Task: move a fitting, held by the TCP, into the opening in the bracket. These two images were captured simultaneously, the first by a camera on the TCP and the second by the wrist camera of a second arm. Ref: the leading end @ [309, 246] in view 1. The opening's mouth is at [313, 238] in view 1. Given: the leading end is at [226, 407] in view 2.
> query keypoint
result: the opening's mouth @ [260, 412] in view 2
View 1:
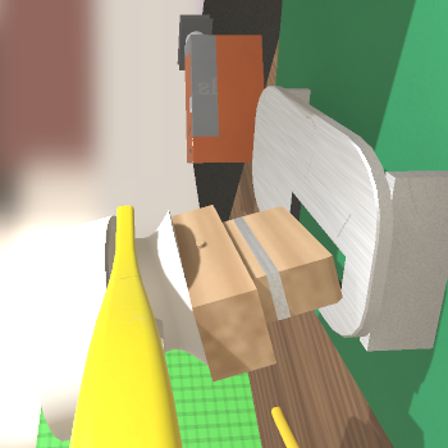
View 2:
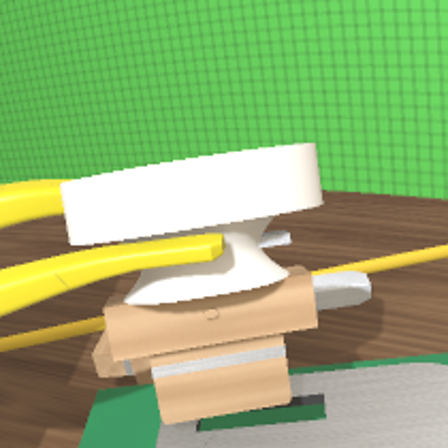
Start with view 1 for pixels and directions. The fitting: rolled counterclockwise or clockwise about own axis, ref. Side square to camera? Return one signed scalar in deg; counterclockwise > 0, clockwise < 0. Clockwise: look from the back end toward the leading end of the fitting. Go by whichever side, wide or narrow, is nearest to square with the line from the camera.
-28

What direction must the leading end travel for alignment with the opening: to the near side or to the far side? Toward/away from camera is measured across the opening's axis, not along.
Far side

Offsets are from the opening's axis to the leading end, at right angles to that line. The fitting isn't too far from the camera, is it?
No, it isn't.

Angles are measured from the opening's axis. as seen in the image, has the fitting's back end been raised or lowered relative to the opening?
it's been lowered.

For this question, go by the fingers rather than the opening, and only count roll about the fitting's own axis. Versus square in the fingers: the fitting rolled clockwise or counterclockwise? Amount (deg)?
Counterclockwise, 12°

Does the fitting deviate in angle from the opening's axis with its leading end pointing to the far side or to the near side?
Near side

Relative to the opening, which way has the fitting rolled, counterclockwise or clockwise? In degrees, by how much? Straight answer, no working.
Counterclockwise, 9°

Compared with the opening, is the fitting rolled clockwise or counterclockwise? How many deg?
Counterclockwise, 9°

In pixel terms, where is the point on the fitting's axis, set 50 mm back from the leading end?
[106, 304]

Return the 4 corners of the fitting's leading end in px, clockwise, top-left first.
[284, 206], [332, 255], [342, 297], [292, 239]

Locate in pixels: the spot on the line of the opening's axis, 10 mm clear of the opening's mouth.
[274, 239]

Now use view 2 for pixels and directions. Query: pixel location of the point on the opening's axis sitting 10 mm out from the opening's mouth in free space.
[255, 378]

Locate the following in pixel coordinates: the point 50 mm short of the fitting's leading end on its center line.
[192, 198]

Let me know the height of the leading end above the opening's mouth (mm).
4.5 mm

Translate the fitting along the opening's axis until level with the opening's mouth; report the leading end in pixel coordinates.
[229, 422]

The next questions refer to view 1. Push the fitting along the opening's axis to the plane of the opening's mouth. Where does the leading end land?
[327, 245]

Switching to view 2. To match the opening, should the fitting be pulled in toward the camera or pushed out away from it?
Pushed out

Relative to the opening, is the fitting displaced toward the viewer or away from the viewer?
Toward the viewer

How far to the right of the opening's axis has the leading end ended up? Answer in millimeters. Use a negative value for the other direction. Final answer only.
-8.0

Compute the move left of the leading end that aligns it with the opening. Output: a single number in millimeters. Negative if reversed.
-8.0
